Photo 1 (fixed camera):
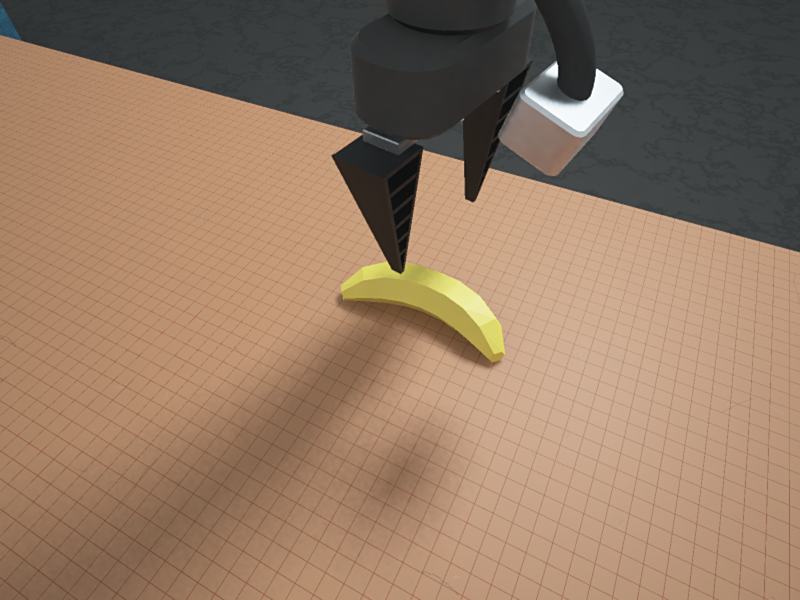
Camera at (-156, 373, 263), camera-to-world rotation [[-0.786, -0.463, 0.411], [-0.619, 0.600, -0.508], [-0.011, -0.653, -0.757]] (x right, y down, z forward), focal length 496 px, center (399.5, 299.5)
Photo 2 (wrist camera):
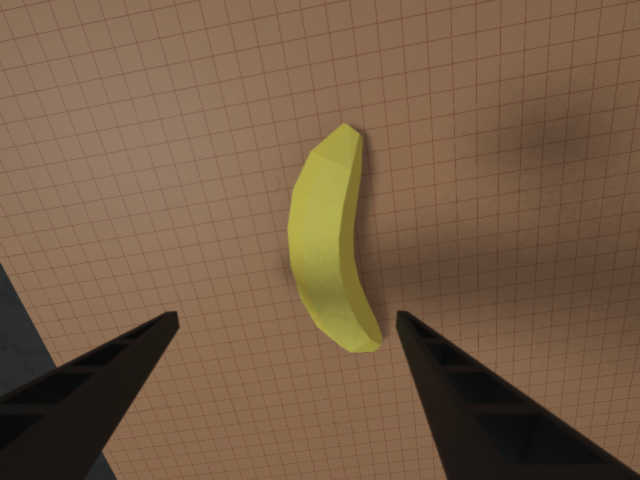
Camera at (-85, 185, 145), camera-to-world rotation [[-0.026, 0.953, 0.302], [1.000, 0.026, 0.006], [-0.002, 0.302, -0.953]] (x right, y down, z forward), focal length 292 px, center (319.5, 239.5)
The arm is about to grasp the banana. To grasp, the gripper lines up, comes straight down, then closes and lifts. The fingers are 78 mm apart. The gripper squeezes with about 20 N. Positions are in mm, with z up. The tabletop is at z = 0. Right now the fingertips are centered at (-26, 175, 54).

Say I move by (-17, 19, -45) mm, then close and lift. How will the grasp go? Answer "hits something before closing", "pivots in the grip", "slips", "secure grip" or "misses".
secure grip
